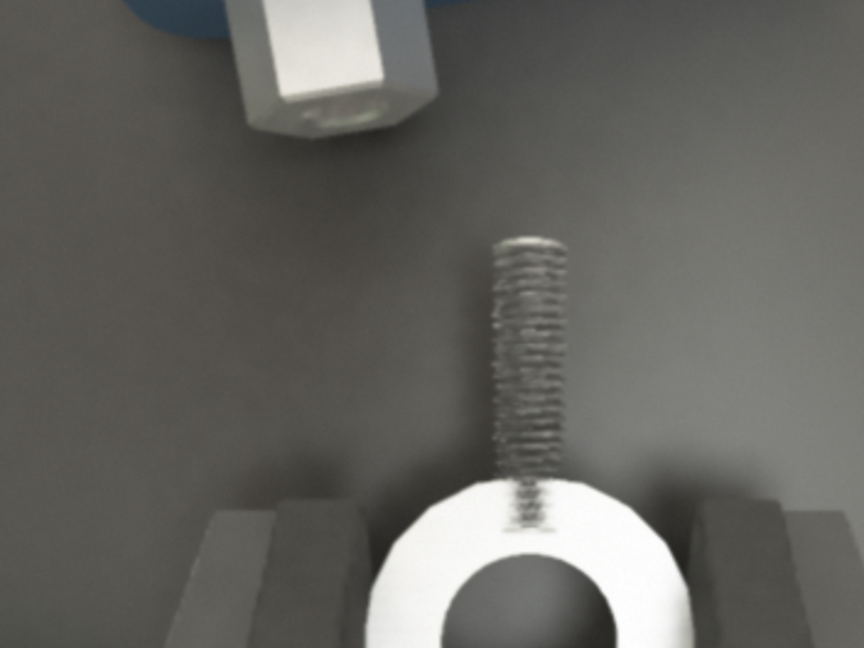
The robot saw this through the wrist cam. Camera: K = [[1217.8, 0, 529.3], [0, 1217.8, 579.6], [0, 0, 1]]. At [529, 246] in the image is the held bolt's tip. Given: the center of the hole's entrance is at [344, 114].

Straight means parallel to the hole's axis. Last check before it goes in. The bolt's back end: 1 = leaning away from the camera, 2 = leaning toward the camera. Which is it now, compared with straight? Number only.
2

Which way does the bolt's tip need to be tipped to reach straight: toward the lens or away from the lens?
Toward the lens, by 6°.

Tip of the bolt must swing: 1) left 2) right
1

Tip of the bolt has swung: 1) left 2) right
2
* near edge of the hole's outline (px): [339, 103]
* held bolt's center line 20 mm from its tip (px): [529, 502]
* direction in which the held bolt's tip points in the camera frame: [0.00, -1.00, -0.04]
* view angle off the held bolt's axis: 77°
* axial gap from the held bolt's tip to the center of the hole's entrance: 12 mm
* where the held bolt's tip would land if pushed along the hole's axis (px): [504, 87]
